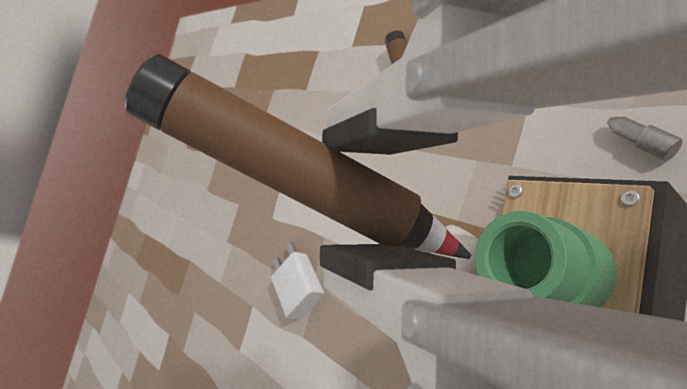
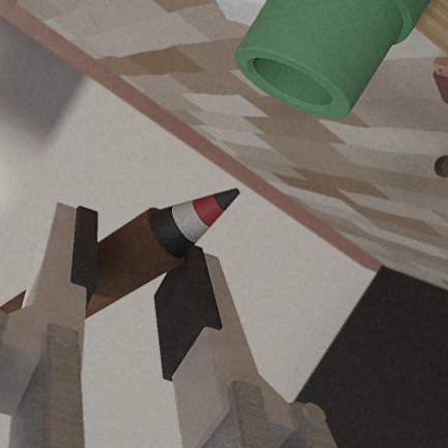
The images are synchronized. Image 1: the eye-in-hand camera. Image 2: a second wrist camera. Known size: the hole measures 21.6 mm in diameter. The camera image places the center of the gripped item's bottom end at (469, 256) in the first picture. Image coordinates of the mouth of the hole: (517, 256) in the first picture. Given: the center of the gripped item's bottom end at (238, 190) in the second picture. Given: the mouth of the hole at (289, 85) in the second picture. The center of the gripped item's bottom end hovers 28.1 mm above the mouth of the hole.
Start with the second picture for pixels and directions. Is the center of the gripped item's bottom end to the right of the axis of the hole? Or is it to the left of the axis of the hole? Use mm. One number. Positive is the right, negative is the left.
3
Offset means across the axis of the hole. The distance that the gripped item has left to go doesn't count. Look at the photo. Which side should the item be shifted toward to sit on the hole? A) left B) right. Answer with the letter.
A
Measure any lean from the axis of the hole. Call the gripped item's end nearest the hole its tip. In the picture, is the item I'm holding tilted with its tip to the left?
No
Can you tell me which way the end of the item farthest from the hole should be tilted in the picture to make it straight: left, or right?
Right
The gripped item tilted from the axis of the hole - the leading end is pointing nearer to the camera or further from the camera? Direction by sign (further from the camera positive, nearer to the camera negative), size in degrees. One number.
-24
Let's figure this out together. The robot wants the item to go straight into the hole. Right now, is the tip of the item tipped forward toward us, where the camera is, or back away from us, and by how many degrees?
Forward toward us, 24 degrees.
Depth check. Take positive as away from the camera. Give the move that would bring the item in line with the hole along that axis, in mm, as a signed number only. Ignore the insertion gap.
-3
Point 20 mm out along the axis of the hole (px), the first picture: (489, 248)
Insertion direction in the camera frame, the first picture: [0.69, 0.23, 0.69]
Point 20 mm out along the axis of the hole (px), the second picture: (246, 155)
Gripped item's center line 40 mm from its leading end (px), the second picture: (119, 263)
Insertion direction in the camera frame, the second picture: [0.52, -0.85, -0.07]
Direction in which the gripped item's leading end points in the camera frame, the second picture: [0.72, -0.49, -0.49]
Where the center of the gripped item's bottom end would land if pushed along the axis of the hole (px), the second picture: (298, 94)
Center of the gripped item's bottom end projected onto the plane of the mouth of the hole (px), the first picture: (511, 267)
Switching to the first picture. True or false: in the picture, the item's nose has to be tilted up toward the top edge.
True
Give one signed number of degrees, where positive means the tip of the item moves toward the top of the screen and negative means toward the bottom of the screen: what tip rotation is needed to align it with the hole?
12
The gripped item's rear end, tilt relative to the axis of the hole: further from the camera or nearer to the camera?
Further
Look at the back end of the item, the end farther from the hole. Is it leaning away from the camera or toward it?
Away
